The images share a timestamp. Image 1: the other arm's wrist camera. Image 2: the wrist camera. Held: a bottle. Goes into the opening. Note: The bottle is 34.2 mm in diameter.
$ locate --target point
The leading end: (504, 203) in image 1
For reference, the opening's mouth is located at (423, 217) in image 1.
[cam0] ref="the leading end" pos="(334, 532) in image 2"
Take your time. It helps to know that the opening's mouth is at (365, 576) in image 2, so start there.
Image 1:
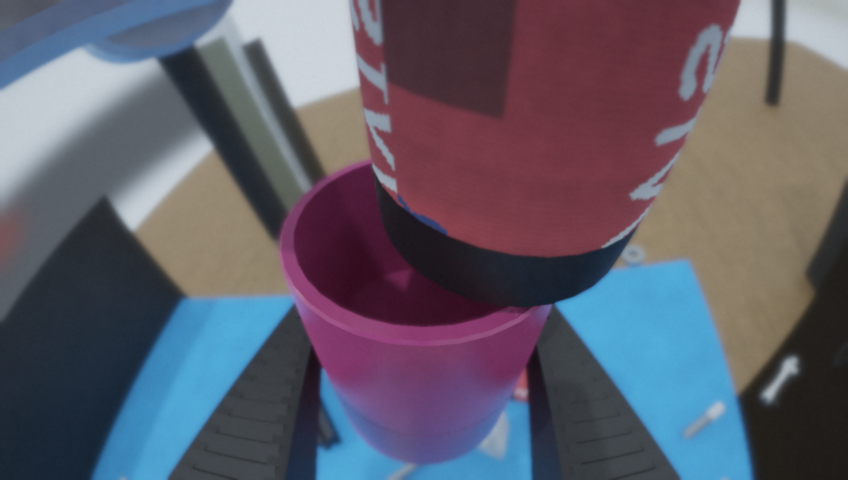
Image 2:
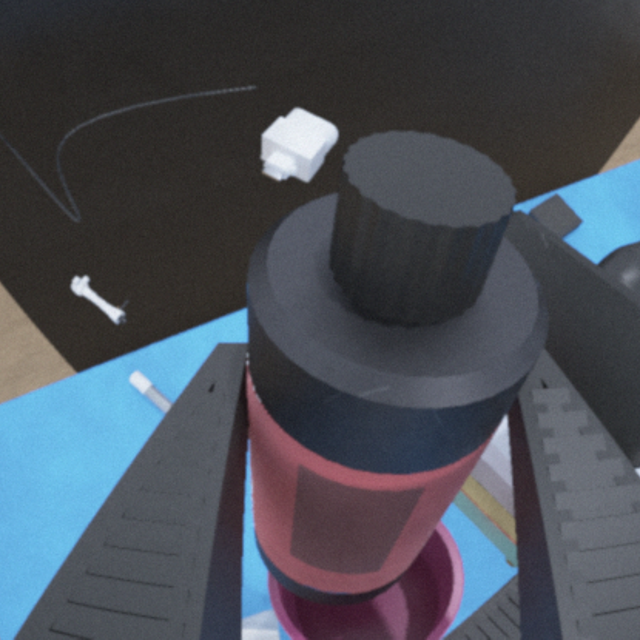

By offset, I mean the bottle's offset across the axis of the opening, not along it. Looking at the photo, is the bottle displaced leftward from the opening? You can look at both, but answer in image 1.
No
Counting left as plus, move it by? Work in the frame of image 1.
11 mm
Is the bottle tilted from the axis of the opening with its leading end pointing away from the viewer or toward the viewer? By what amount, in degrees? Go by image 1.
away, 10.6 deg
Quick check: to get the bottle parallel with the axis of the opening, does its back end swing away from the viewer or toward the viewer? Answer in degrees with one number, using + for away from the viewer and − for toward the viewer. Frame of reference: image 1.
+10.6
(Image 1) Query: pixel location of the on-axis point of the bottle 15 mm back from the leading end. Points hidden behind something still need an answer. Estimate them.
(522, 110)
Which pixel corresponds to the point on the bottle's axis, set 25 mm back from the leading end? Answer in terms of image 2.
(349, 481)
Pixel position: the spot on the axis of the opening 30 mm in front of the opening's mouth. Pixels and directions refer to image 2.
(363, 539)
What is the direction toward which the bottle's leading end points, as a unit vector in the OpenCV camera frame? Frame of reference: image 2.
[-0.17, 0.74, 0.65]
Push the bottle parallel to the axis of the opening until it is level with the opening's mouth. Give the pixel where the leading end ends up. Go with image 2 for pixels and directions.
(335, 536)
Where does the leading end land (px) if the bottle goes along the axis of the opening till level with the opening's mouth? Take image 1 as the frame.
(501, 220)
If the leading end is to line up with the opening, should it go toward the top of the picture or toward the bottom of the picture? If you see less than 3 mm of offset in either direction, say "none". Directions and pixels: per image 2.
down
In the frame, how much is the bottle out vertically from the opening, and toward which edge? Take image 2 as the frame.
9 mm, toward the top edge
